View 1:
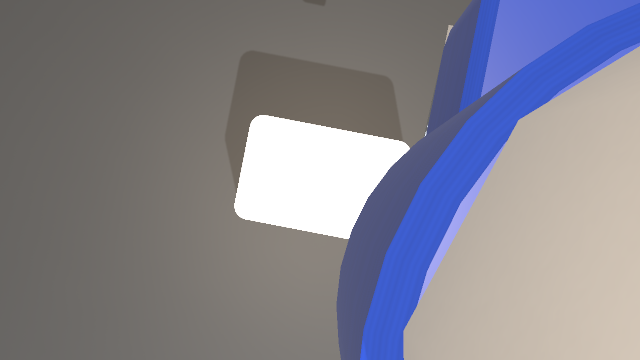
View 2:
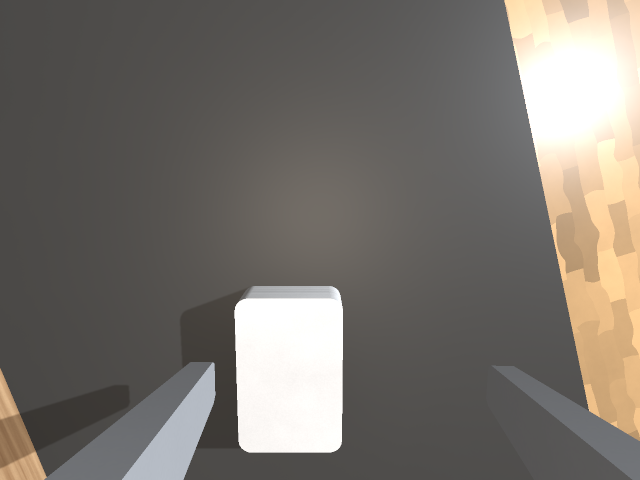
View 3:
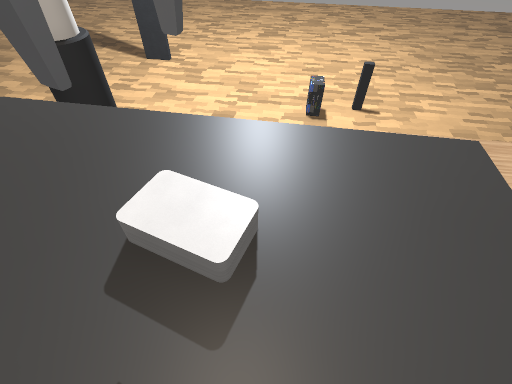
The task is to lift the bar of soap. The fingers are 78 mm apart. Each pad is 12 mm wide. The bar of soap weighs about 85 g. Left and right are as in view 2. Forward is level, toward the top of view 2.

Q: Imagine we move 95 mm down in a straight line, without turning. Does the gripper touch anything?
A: Yes.
